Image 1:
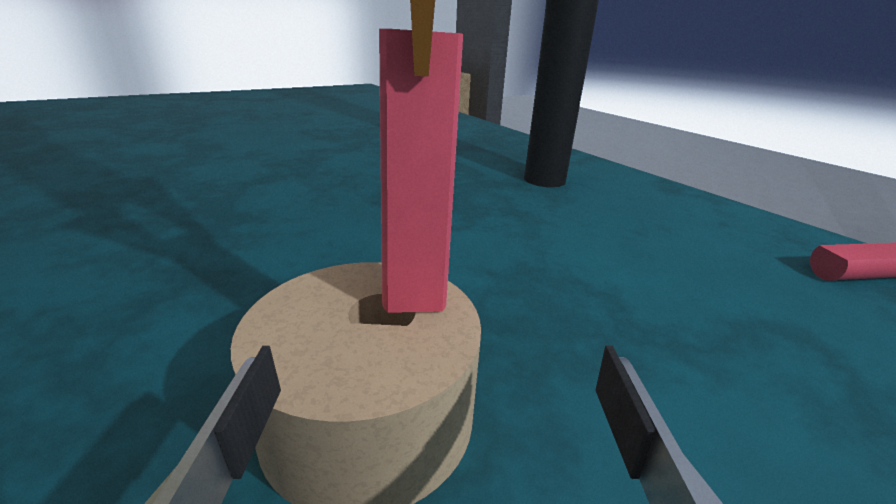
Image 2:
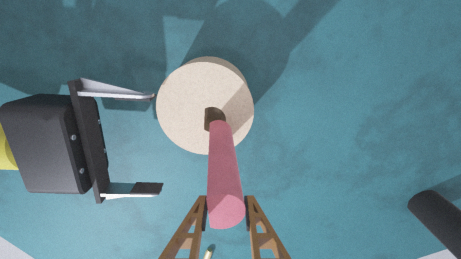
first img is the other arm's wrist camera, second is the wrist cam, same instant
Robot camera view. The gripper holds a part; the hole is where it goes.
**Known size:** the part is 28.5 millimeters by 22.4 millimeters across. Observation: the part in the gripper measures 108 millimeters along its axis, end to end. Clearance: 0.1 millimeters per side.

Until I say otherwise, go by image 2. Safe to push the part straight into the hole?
Not yet. Tilt the part's tail end 4.0 degrees left, pivoting on its tip. Roll it 8.0 degrees clockwise, as seen from its tail end. Shift the part 8.4 mm left and 12.6 mm toward the camera. Then slide it straight in.

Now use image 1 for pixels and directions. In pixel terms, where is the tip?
[414, 301]

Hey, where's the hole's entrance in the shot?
[382, 312]

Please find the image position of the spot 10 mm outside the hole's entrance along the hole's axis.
[381, 293]

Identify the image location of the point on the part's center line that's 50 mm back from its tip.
[417, 194]

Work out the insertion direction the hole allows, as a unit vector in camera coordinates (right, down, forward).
[-0.04, 0.87, 0.48]

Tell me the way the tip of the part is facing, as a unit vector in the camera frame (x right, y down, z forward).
[-0.05, 0.90, 0.42]

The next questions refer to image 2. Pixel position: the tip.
[218, 132]

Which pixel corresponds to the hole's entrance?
[212, 119]

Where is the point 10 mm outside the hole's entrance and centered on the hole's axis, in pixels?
[211, 123]

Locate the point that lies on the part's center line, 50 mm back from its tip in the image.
[219, 158]

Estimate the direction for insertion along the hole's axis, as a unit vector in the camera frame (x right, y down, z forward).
[0.00, -0.42, 0.91]

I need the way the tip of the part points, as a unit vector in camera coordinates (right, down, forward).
[-0.07, -0.43, 0.90]

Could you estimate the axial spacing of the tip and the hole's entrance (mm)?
1.1 mm

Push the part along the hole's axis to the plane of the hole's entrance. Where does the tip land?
[218, 131]

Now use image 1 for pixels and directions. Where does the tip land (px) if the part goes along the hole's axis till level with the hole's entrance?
[414, 304]

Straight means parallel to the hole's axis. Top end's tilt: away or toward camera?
away

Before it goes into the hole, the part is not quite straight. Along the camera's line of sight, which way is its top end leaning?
Away from the camera
